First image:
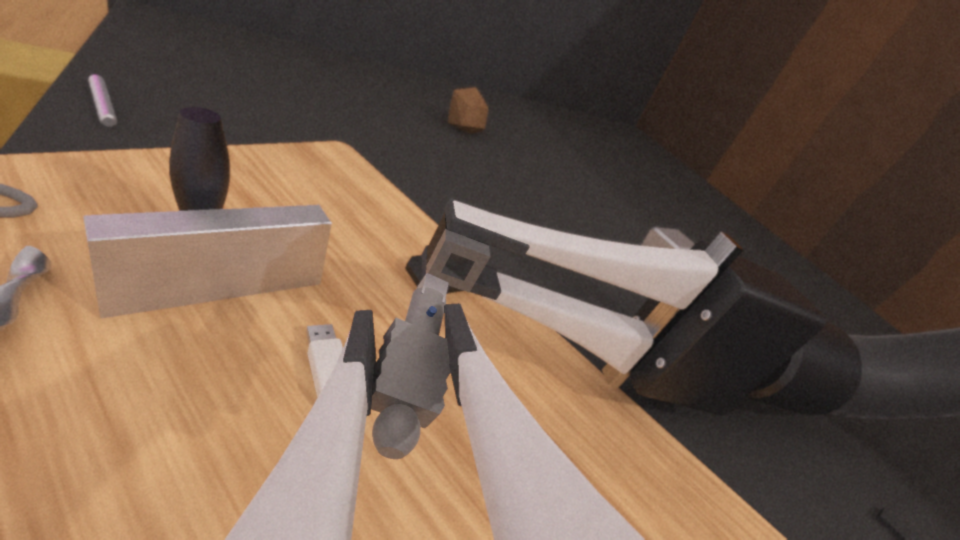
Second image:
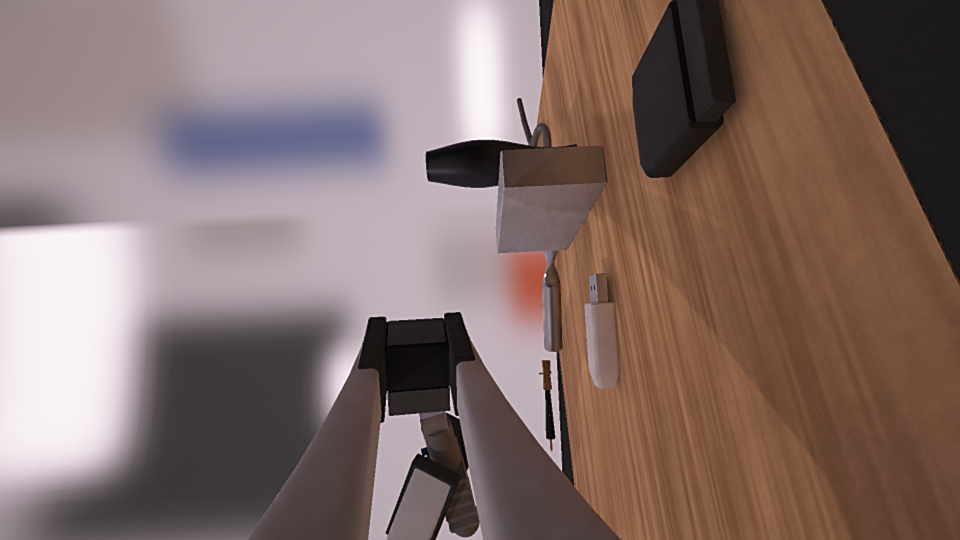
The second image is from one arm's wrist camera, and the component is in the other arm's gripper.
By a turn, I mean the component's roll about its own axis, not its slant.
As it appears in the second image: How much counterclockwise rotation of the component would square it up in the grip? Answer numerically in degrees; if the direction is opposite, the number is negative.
-25
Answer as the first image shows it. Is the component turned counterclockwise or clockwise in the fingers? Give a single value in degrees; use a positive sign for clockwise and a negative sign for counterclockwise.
25
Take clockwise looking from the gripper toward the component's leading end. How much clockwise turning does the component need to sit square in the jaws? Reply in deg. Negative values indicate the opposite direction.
-25
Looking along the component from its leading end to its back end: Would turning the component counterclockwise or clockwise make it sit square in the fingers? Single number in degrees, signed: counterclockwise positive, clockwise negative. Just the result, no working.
-25
